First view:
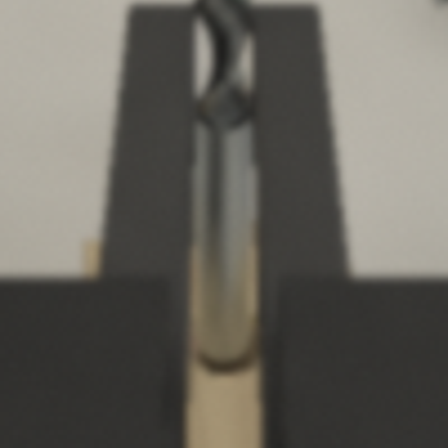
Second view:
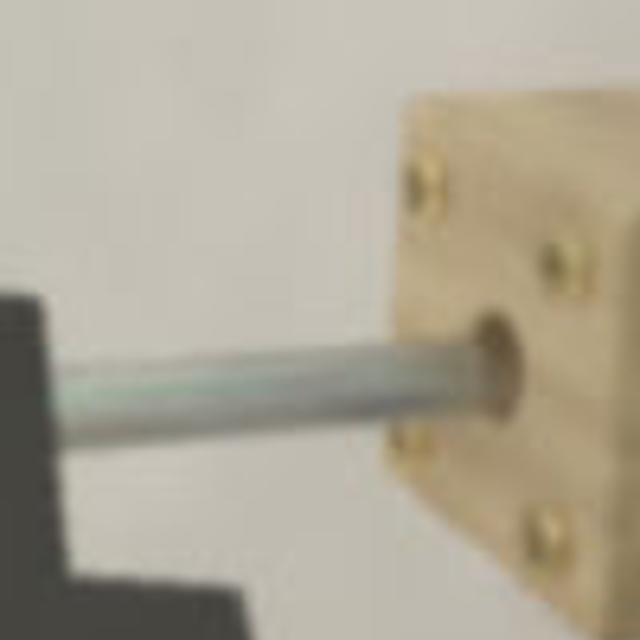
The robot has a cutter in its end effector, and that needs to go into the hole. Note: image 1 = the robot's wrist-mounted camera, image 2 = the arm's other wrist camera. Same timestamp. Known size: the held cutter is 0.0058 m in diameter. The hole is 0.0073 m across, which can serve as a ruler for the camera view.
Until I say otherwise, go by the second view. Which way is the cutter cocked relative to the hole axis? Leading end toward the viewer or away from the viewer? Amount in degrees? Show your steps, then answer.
Leading end at (477, 376)
30 mm back along its center line: (87, 407)
If it were straight, that would be at (94, 411)
The difference has a component of 6.5 px away from the viewer
At about 5.47 px/mm, that's 6.5 / 5.47 = 1.2 mm
Its back end leans asin(1.2 / 30) = 2° that way, so its leading end points toward the viewer
=> Toward, 2 degrees

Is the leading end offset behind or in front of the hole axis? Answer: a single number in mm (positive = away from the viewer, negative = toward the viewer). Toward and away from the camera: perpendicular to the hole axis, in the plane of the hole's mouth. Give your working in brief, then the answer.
The second view: leading end at (477, 376), hole at (492, 362)
The first view: leading end at (223, 339), hole at (226, 340)
Let g be the gap along the axis, d the offset away from the second view's camera, and s the offset downward in the second view
s ≈ 0.9 mm
In the second view it looks 1.2 mm out along the axis: 0.85 g + 0.52 d = 1.2
In the first view it looks -0.4 mm across the axis (right is positive): -0.56 d - 0.83 s = -0.4
Solving: g = 1.8 mm, d = -0.6 mm
=> -0.6
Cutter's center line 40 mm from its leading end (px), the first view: (223, 75)
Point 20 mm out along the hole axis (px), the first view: (229, 224)
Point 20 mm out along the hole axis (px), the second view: (245, 384)
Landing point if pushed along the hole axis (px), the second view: (499, 374)
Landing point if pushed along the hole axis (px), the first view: (223, 349)

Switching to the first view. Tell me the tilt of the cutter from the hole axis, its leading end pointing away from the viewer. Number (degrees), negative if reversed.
-2

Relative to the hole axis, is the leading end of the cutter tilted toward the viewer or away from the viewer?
Toward
